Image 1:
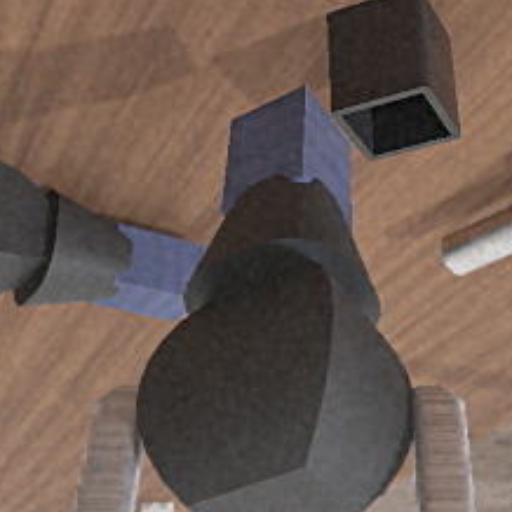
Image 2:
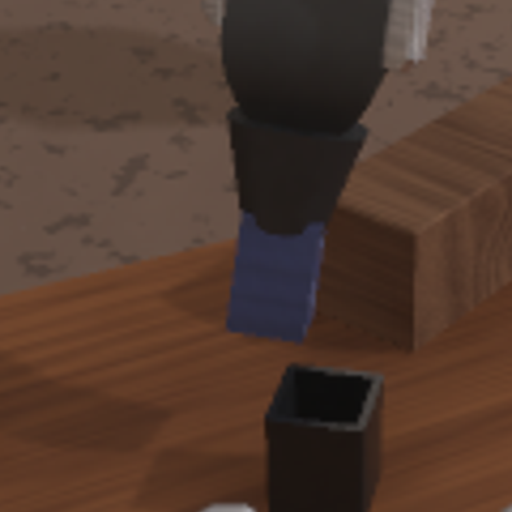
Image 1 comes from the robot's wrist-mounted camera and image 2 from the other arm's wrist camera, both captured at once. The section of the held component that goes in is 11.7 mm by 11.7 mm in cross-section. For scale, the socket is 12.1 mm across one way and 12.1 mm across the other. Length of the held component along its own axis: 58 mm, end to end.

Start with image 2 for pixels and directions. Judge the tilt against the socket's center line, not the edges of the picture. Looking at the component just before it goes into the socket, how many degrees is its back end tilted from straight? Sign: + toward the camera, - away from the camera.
-15°
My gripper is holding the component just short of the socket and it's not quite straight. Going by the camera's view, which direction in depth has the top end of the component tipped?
Away from the camera
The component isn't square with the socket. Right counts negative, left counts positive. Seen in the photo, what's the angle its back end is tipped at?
-9°
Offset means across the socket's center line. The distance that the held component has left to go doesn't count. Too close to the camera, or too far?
Too far.
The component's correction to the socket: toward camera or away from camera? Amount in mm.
Toward camera, 13.5 mm.
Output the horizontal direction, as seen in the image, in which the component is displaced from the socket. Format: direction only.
left
